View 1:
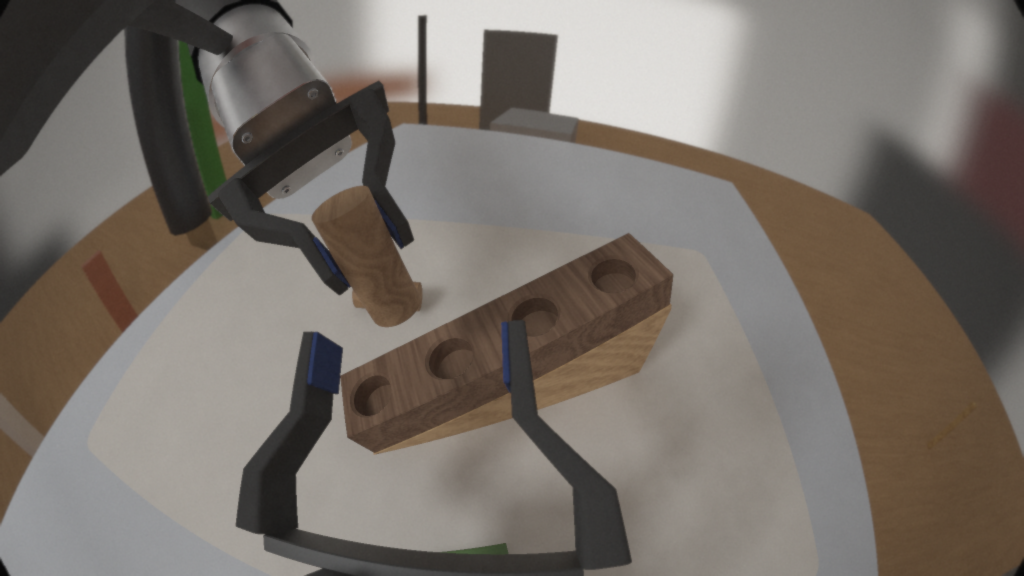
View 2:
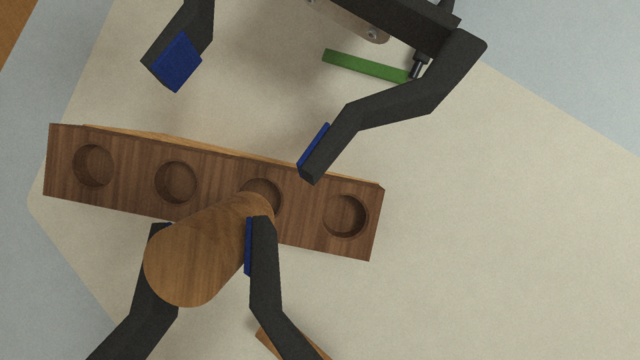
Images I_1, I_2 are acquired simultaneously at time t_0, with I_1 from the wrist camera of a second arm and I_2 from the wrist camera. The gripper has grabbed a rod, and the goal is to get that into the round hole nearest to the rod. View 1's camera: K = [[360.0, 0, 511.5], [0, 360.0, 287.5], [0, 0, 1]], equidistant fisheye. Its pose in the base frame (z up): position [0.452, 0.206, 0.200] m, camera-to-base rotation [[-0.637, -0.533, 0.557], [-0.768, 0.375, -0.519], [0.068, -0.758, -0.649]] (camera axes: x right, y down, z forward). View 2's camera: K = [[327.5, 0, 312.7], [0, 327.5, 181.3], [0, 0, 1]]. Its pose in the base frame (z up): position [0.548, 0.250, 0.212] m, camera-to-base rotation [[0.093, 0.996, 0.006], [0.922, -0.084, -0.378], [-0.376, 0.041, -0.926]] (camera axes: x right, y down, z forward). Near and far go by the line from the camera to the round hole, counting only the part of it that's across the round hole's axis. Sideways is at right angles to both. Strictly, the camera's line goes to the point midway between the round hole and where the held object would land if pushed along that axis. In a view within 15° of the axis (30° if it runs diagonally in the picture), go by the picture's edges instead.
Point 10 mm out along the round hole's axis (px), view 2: (254, 203)
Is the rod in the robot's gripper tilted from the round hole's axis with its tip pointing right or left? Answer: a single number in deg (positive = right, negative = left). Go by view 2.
5
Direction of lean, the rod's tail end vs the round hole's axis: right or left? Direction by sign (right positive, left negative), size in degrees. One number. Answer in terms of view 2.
-5
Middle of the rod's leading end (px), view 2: (247, 217)
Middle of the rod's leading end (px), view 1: (395, 306)
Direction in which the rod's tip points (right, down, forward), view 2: [0.14, -0.14, 0.98]
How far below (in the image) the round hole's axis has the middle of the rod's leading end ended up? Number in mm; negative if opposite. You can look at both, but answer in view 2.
-0.9
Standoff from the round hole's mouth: 49.1 mm
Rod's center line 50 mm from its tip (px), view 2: (187, 263)
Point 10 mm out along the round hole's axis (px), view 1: (441, 346)
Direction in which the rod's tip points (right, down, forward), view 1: [0.19, 0.71, 0.68]
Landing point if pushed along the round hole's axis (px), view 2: (268, 198)
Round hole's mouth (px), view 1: (449, 356)
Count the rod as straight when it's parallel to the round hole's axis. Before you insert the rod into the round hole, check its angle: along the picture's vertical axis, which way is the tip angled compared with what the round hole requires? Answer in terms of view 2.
Up
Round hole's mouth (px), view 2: (258, 200)
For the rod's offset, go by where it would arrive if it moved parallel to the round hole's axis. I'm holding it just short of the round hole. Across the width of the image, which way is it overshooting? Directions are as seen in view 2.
To the right.
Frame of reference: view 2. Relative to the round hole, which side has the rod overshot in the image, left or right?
Right
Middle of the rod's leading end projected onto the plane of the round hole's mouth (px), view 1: (441, 363)
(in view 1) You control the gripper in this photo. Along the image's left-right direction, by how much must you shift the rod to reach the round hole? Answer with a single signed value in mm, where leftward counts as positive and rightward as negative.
-5.7 mm
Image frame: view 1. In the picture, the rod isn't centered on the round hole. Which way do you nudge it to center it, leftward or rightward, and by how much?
Rightward, 5.7 mm
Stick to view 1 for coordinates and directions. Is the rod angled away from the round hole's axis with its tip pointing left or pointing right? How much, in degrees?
Left, 6°
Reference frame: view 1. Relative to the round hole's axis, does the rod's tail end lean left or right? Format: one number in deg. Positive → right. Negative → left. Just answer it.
6
